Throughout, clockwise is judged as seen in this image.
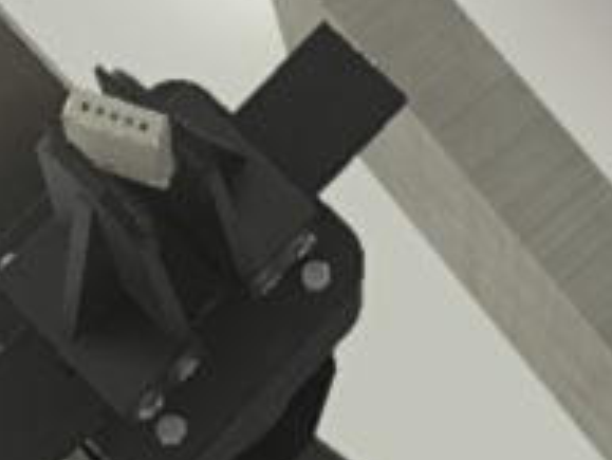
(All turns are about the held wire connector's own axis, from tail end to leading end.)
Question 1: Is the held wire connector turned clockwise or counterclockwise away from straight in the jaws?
counterclockwise
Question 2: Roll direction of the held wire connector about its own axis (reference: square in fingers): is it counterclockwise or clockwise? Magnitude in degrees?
counterclockwise, 25 deg
